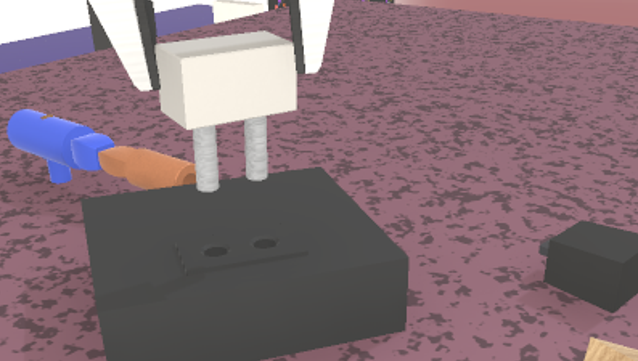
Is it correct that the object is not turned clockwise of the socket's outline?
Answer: Yes

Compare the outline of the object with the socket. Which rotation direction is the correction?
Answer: Clockwise

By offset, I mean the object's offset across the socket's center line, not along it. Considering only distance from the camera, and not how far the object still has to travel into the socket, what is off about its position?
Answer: It is too close to the camera

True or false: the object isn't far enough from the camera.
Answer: True

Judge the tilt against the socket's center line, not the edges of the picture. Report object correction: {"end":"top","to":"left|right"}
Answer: {"end":"top","to":"left"}

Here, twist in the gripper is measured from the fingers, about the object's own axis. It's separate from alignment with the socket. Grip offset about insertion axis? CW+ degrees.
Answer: -27°

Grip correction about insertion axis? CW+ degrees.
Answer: +27°

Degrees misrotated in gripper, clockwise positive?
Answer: -27°
